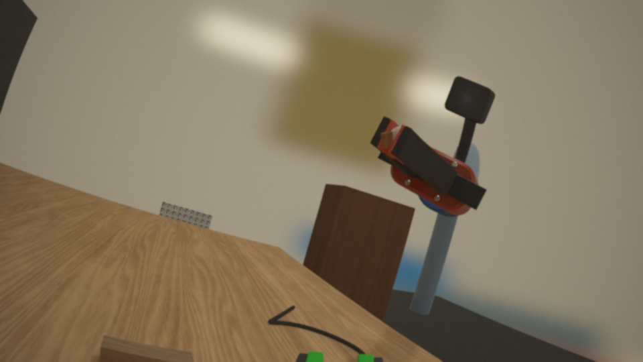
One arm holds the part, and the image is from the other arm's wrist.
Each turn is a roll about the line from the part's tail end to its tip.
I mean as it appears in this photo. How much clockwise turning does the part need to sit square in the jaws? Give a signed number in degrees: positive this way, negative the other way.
18
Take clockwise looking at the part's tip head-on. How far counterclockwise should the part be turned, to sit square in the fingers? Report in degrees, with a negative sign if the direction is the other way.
-18
